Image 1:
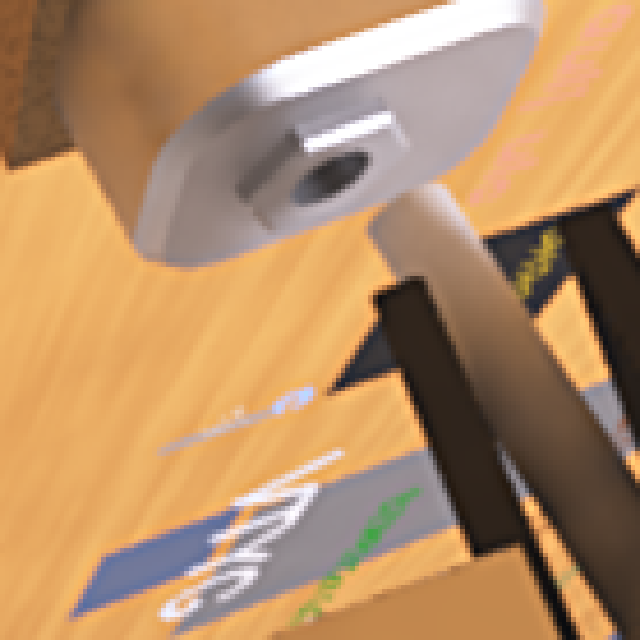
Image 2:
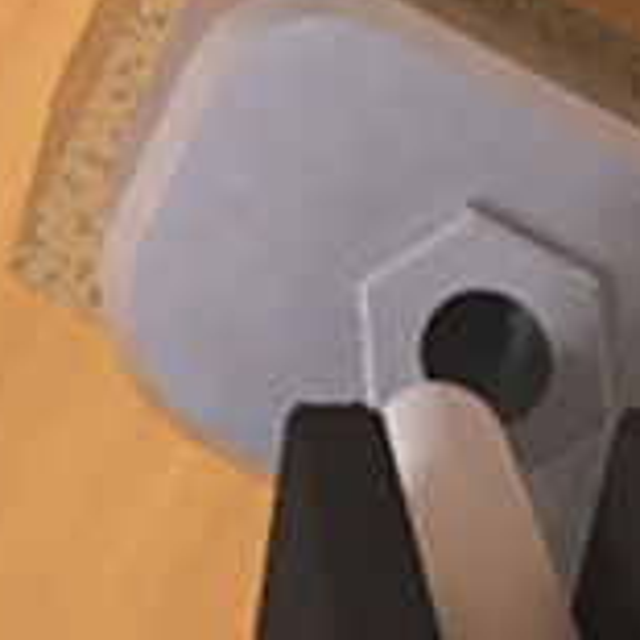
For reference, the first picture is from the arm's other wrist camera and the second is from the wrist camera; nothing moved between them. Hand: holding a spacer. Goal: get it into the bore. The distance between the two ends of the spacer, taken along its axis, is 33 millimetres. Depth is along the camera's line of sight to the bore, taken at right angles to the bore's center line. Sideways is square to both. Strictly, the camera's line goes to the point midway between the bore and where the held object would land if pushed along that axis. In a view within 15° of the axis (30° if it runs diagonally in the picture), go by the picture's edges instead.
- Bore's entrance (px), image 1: (330, 178)
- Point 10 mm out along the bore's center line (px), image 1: (404, 295)
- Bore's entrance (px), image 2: (485, 357)
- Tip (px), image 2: (440, 453)
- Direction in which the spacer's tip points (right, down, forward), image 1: [-0.39, -0.76, 0.52]
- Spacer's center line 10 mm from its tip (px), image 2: (478, 581)
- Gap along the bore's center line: 5.6 mm
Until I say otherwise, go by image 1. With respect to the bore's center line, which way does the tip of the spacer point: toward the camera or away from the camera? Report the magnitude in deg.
Away, 1°
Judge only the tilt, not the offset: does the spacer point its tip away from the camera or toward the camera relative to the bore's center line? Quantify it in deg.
Away, 1°
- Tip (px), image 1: (406, 211)
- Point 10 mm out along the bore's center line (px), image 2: (526, 459)
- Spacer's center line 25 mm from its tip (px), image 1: (615, 535)
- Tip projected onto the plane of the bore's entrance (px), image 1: (363, 146)
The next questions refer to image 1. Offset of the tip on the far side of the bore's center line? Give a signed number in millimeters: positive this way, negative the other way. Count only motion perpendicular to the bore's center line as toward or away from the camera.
-1.9
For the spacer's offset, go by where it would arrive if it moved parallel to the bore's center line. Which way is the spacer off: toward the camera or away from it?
Toward the camera, 1.9 mm.
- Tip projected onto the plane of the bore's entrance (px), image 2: (423, 396)
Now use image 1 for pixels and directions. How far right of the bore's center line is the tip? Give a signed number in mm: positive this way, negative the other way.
+3.2
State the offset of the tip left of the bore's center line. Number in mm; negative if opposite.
-3.2
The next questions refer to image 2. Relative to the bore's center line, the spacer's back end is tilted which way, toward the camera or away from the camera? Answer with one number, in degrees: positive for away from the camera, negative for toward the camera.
+1
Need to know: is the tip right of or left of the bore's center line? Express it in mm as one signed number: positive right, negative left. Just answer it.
-3.6
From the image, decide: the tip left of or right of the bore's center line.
Left
